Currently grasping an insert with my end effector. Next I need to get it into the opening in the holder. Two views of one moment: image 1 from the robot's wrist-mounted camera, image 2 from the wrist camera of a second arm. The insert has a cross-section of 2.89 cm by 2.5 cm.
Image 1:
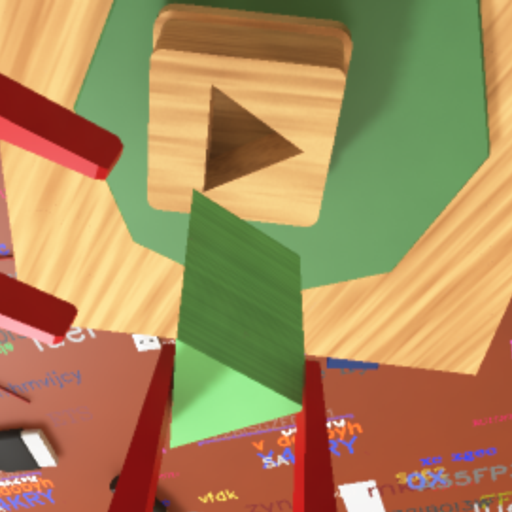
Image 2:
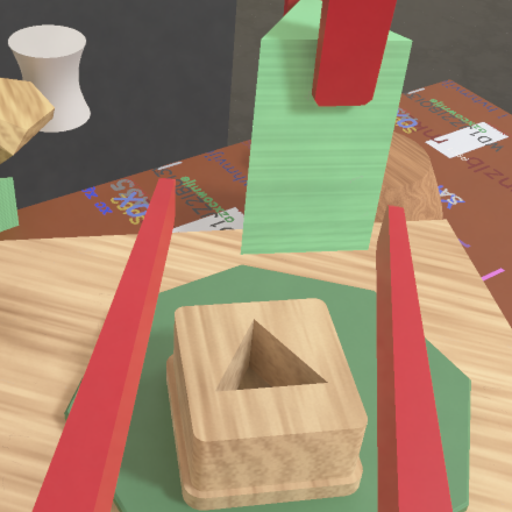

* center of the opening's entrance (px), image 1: [239, 144]
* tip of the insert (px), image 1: [226, 249]
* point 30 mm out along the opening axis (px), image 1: [230, 206]
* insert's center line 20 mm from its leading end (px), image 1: [223, 305]
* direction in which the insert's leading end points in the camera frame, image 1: [0.06, -0.76, 0.65]
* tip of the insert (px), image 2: [296, 230]
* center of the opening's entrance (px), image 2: [265, 363]
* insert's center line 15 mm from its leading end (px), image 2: [305, 172]
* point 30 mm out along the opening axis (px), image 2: [276, 274]
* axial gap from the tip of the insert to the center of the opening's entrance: 42.2 mm
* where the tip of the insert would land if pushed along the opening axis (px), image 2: [278, 361]
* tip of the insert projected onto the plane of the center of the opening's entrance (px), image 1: [239, 157]

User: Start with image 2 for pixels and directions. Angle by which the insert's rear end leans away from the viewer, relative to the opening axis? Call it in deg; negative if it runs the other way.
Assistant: +3

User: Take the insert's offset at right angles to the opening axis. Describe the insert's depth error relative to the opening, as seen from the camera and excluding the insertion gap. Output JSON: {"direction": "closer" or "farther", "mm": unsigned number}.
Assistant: {"direction": "farther", "mm": 1.3}

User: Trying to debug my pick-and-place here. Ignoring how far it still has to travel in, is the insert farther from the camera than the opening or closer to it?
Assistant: Farther

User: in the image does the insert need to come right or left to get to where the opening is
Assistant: left

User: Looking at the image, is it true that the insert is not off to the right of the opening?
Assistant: No

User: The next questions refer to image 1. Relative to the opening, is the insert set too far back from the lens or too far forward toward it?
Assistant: Too far back from the lens, 3.4 mm.

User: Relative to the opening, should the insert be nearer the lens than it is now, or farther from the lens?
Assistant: Nearer
